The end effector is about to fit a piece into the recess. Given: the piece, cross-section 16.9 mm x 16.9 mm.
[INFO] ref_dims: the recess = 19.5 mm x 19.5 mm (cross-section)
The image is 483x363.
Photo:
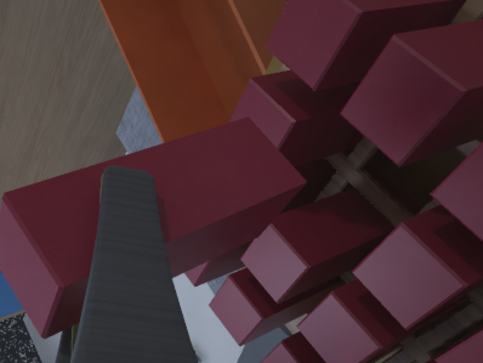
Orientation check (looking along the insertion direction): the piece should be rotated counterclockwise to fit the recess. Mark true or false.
True
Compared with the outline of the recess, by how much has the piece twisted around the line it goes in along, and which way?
Clockwise, 6°.
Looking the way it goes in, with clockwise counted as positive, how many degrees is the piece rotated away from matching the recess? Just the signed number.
+6
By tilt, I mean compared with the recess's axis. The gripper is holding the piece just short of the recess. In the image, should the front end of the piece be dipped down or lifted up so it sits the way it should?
down
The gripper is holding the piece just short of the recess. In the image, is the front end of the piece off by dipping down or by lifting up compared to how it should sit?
up
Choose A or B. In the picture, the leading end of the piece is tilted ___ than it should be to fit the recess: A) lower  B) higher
B
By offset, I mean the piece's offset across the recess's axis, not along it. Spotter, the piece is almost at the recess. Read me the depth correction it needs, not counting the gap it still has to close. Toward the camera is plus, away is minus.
-5 mm
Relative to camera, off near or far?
Near
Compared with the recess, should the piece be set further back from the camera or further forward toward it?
Further back
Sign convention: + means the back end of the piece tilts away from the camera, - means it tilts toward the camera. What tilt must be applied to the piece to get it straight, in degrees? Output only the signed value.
+2
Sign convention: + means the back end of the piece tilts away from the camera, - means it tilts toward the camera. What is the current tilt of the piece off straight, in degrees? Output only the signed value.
-2
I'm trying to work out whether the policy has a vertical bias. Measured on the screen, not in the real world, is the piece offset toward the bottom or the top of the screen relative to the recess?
Top
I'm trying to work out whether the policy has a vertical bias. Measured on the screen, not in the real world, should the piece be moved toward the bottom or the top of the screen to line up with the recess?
Bottom
